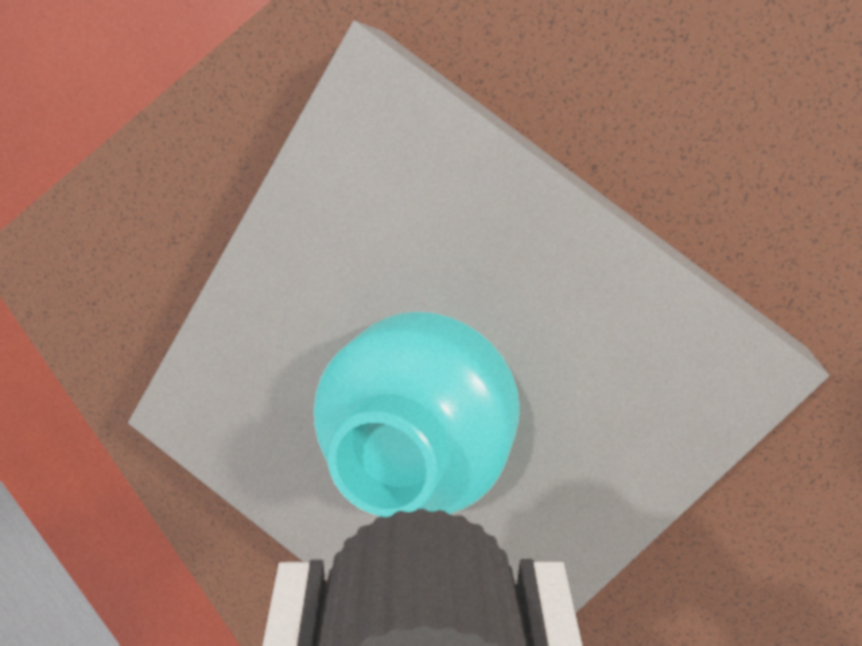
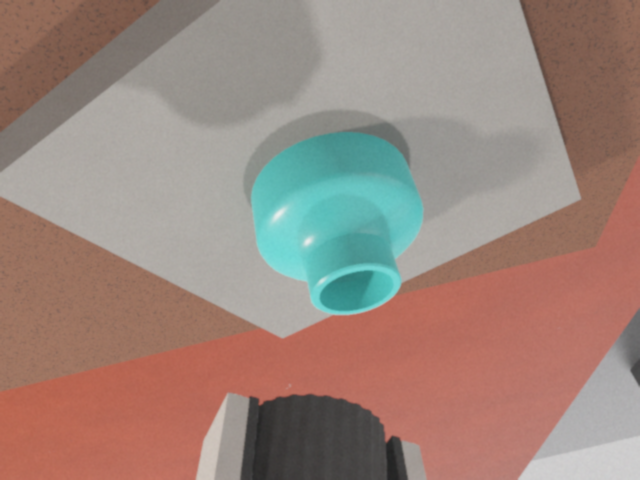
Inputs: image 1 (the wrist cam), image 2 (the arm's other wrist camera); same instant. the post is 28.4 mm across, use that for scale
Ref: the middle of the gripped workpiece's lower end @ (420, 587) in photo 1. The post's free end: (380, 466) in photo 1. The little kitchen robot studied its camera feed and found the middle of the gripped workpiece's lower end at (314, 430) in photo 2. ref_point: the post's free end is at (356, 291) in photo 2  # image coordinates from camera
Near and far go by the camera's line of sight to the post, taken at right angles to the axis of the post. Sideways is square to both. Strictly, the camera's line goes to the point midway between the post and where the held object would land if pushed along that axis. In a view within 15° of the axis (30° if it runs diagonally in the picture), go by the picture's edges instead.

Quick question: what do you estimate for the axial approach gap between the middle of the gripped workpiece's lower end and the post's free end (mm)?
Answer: 41.0 mm
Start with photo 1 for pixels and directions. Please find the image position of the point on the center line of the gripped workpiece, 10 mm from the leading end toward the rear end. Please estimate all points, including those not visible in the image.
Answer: (421, 629)
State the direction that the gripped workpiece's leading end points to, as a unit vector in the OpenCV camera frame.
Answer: [-0.03, -0.34, 0.94]
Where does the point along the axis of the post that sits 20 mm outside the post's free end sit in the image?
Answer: (350, 509)
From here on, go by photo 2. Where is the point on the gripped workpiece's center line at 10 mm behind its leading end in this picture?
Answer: (311, 472)
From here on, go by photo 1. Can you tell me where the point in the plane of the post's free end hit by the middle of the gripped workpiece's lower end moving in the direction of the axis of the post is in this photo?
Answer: (467, 478)
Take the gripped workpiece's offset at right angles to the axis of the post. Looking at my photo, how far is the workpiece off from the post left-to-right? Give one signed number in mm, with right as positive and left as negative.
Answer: +19.5 mm
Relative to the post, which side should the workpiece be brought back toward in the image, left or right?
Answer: Left
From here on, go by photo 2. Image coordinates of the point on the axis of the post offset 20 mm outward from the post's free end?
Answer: (372, 351)
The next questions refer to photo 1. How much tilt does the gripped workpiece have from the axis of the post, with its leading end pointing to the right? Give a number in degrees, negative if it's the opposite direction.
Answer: -16.2
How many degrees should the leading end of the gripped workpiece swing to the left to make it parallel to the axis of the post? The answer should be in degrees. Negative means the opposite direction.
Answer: -16.2
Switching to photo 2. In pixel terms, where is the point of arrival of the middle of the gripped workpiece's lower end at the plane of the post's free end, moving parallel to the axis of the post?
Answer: (290, 287)
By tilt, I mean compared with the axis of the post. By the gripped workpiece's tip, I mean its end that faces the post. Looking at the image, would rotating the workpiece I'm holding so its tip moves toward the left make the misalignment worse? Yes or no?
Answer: No
